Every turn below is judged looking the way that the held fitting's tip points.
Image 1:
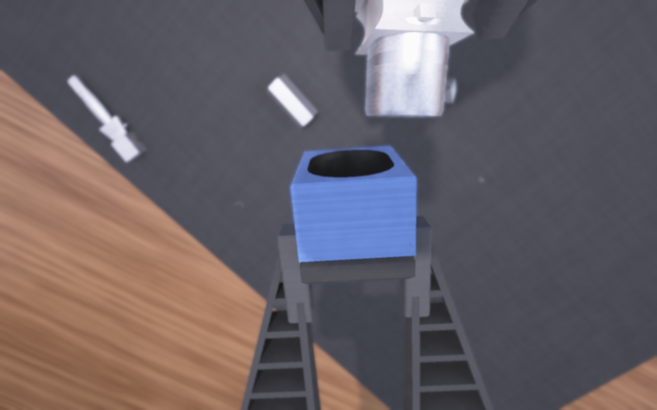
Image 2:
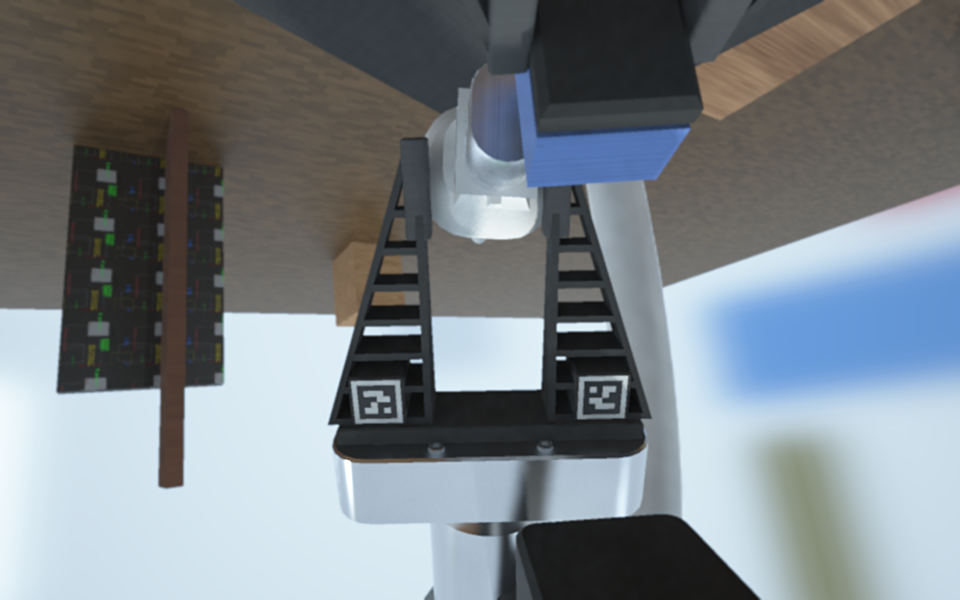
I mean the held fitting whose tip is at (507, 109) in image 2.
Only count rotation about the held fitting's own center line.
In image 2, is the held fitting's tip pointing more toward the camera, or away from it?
toward

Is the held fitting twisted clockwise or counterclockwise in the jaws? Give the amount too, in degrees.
counterclockwise, 3°
